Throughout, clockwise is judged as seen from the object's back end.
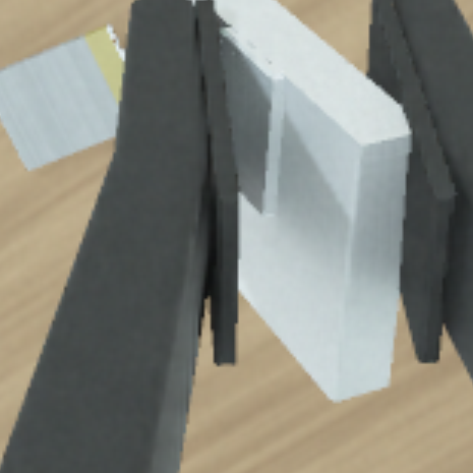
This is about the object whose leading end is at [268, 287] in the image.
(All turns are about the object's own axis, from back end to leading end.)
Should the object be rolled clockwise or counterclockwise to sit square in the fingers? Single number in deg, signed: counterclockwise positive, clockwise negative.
-24
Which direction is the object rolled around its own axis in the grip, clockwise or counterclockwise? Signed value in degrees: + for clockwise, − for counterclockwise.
-24
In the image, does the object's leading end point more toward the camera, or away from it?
away
